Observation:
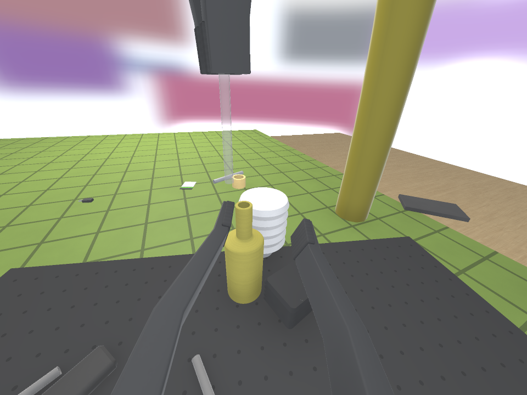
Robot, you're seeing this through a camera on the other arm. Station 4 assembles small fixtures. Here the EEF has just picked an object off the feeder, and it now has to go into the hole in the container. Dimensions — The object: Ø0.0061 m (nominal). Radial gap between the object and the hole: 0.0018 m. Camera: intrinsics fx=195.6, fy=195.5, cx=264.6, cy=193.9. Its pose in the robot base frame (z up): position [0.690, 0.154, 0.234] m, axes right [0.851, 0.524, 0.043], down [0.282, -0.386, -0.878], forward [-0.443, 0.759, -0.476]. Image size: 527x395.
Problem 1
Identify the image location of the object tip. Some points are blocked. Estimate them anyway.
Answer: [229, 182]

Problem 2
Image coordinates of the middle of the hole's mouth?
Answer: [243, 204]

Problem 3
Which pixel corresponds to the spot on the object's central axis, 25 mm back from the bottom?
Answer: [227, 148]

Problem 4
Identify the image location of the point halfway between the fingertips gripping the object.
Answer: [225, 74]

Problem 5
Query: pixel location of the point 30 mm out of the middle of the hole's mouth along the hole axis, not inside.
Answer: [243, 170]

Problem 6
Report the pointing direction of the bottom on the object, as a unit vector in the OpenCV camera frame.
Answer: [-0.04, 0.88, 0.48]

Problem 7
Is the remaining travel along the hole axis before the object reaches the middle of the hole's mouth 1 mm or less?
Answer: No

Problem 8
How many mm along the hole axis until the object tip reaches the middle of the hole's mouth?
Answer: 23 mm

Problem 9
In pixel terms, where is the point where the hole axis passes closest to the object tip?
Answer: [243, 179]

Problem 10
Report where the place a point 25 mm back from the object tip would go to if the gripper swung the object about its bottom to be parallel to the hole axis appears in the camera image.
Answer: [227, 148]

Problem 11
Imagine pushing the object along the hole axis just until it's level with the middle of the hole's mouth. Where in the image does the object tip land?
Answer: [230, 208]

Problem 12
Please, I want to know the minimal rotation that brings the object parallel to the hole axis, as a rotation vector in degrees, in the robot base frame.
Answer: [0, 0, 0]

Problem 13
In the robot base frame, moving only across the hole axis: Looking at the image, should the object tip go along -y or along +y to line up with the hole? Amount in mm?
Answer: 10 mm +y

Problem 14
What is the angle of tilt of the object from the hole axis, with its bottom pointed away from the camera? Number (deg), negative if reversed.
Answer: 0.1

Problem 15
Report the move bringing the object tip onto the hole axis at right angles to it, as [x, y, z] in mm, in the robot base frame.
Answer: [5.3, 10.3, 0.0]

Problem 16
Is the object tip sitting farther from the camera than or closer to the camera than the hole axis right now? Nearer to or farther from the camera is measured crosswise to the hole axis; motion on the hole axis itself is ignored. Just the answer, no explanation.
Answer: Closer

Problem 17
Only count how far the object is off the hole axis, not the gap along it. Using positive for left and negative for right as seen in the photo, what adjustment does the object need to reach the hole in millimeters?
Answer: -11 mm

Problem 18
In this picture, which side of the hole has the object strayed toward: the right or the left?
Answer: It has strayed toward the left.
